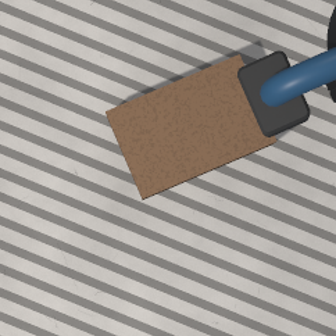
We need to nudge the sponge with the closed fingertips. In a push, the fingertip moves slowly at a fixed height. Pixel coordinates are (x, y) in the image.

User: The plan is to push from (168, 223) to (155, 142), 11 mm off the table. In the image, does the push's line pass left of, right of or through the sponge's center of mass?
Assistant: Left of it

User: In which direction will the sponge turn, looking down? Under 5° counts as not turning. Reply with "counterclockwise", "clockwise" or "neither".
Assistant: clockwise
